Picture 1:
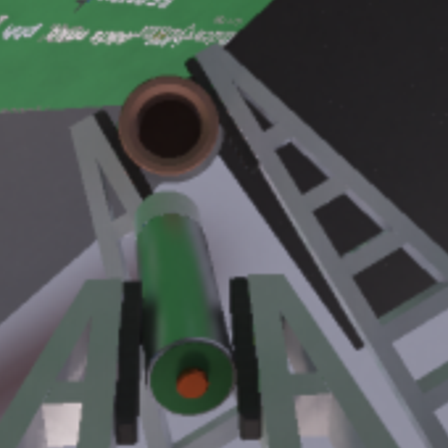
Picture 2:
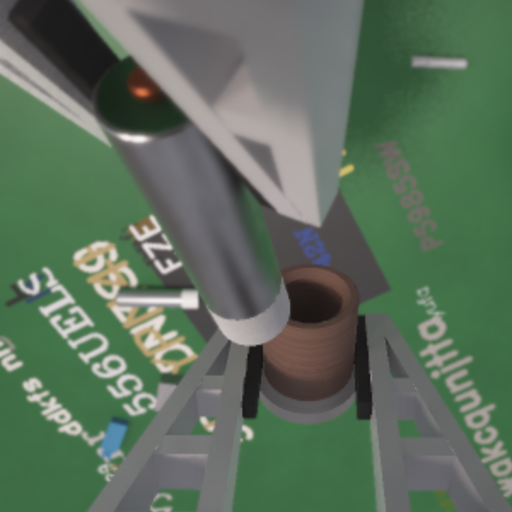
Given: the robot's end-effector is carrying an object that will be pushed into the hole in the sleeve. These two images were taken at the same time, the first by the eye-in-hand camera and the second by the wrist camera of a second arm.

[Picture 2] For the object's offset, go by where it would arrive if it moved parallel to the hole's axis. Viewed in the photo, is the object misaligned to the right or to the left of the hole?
Left
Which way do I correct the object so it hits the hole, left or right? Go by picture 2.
right
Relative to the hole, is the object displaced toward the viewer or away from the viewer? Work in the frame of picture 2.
Toward the viewer
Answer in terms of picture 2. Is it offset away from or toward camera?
Toward
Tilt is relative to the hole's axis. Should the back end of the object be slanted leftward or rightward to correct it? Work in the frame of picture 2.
It should be slanted rightward.
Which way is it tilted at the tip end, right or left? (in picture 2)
right
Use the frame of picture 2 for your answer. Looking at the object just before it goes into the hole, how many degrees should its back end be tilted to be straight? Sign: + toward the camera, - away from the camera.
-20°
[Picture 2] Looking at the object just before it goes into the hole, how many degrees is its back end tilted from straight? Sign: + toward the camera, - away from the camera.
+20°
